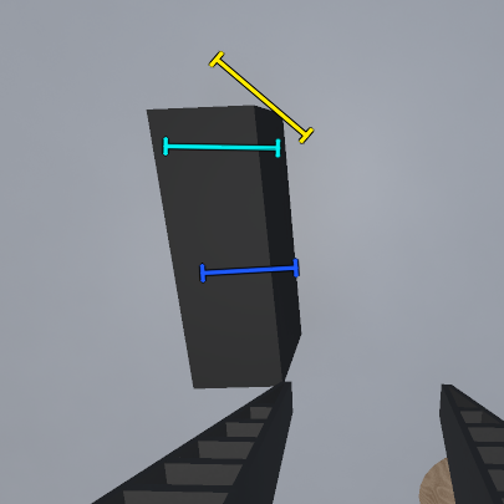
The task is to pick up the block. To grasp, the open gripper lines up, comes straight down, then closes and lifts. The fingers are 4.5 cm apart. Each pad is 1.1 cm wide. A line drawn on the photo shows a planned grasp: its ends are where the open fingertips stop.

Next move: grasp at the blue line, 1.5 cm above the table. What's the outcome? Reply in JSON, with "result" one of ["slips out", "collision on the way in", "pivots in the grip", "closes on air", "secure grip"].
{"result": "secure grip"}
